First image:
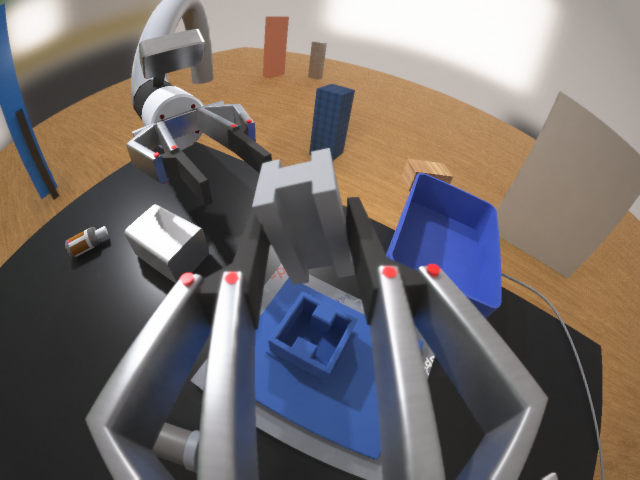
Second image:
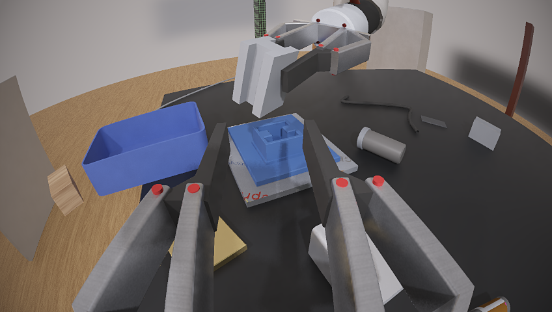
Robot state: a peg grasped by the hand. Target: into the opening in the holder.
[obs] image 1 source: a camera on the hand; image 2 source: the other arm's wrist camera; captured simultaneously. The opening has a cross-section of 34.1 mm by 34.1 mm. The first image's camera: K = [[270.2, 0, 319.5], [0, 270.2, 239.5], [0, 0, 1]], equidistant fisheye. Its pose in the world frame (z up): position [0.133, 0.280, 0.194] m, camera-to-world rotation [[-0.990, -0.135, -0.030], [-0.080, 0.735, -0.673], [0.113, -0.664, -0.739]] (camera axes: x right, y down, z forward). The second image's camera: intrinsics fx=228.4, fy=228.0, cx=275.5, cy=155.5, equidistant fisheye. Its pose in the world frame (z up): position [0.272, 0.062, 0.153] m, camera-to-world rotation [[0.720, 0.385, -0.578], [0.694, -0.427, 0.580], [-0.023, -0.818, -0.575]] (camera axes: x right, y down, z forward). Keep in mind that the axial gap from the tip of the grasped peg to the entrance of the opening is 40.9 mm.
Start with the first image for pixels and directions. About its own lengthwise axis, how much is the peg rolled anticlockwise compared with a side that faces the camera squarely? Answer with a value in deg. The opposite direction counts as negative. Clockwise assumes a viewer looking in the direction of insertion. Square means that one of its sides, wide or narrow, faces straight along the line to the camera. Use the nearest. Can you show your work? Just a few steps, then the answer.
Across its leading end, its midline runs from (293, 260) to (350, 251)
Square to the camera, that would run from (294, 265) to (349, 246)
So it's rolled about 12° clockwise
Answer: -12
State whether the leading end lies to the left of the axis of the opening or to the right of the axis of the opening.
left
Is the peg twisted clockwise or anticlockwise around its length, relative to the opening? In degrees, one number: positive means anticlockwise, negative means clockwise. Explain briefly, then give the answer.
Across its leading end, its midline runs from (293, 260) to (350, 251)
Matched to the opening, that would run from (297, 249) to (348, 263)
So it's rolled about 30° anticlockwise
Answer: +30
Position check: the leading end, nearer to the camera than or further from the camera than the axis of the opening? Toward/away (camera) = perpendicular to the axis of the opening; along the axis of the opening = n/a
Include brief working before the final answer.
The first image: leading end at (321, 256), opening at (314, 330)
The second image: leading end at (257, 102), opening at (277, 130)
Let g be the gap along the axis, d the offset away from the first image's camera, and s the offset to the right in the first image
s ≈ -5.2 mm
In the first image it looks 40.1 mm out along the axis: 0.4 g + 0.92 d + 0.04 s = 40.1
In the second image it looks 25.9 mm out along the axis: 0.88 g - 0.31 d + 0.37 s = 25.9
Solving: g = 40.8 mm, d = 26.1 mm
Answer: further
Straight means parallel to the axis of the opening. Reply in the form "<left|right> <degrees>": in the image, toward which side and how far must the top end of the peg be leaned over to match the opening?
right 19
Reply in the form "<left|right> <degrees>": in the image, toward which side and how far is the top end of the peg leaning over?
left 19
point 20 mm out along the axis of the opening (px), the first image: (318, 316)
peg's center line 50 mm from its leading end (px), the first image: (297, 183)
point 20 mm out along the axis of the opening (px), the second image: (276, 113)
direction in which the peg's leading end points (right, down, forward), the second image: [-0.22, 0.65, 0.72]
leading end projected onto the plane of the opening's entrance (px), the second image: (260, 141)
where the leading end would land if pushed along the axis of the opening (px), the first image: (314, 293)
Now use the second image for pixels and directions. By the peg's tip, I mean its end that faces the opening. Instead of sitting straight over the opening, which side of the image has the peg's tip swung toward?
Left
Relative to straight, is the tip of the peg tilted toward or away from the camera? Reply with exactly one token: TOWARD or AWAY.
AWAY
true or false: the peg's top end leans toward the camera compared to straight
true
